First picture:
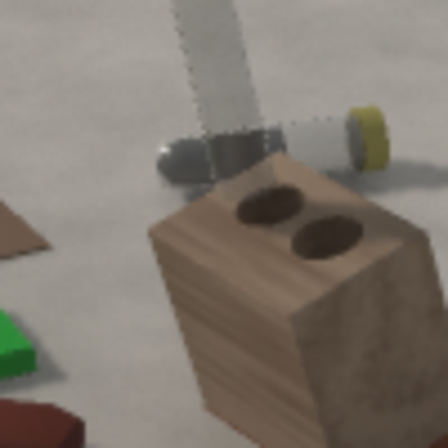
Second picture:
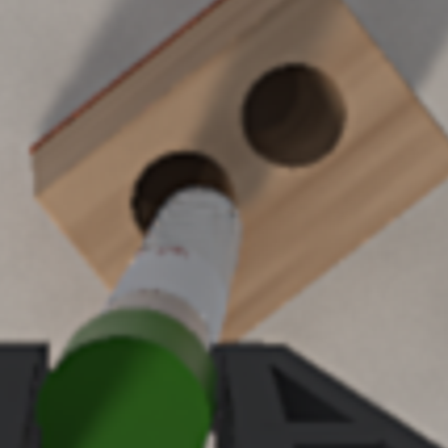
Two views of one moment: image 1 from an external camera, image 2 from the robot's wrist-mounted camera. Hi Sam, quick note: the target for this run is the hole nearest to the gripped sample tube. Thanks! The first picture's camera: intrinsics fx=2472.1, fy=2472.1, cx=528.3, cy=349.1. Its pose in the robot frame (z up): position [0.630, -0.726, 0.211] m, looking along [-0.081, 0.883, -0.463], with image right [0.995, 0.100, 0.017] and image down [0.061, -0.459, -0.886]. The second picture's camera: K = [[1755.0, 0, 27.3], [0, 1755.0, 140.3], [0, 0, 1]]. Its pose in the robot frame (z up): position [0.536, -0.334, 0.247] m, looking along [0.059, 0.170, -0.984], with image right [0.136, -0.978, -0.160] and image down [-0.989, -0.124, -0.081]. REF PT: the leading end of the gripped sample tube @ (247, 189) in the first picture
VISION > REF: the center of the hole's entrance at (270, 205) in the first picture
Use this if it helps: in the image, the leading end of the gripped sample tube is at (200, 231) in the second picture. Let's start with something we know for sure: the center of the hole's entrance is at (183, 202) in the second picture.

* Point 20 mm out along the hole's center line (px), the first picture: (243, 114)
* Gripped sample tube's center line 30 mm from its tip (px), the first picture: (210, 36)
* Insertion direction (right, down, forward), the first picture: [0.18, 0.78, 0.59]
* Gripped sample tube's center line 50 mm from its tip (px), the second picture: (167, 310)
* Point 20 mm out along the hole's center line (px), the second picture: (198, 229)
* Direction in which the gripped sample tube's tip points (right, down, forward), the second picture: [0.16, -0.10, 0.98]
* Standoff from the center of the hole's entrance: 5.2 mm
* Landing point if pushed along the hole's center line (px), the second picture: (196, 224)
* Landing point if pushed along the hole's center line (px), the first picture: (255, 213)
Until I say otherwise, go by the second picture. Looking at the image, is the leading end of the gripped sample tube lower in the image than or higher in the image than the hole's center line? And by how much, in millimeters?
Lower, 2.9 mm
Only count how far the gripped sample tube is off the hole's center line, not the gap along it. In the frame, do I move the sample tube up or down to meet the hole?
up
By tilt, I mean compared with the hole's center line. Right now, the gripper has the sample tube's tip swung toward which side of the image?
Right
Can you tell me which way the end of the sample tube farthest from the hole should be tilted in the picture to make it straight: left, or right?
Right
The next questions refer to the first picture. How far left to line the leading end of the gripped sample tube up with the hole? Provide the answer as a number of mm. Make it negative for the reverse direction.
-3.1
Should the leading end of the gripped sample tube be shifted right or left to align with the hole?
Right
